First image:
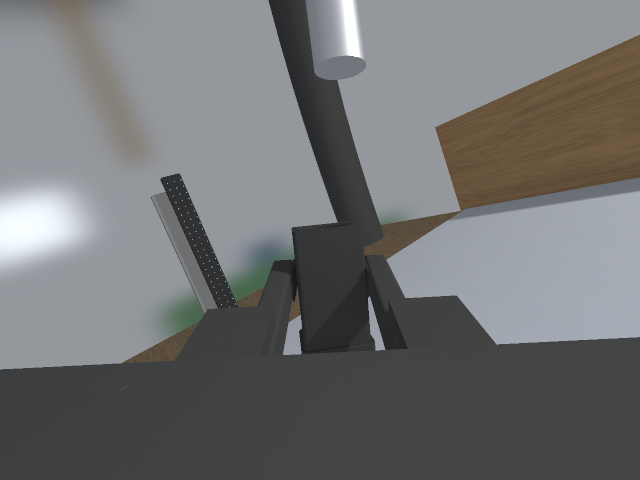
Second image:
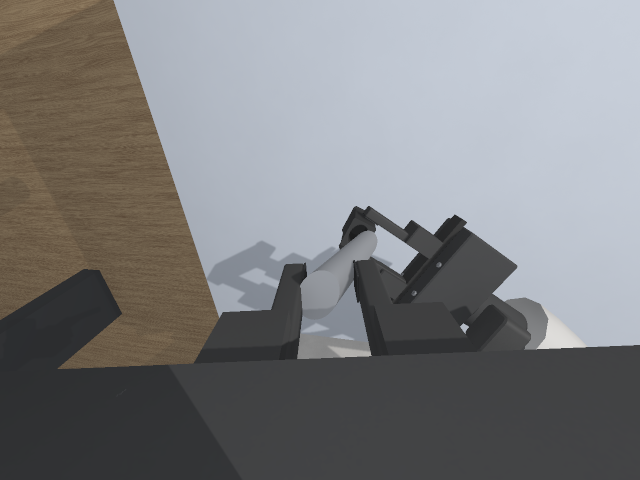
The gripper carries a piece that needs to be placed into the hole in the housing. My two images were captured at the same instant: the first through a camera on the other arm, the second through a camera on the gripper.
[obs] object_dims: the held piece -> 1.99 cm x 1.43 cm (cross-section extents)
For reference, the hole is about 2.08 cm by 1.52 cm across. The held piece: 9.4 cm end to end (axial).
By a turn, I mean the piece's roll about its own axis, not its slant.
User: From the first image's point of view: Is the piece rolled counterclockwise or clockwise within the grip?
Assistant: Counterclockwise

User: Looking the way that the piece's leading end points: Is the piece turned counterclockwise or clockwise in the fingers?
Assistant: Clockwise

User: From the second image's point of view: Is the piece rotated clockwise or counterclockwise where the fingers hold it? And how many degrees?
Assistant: Clockwise, 33 degrees
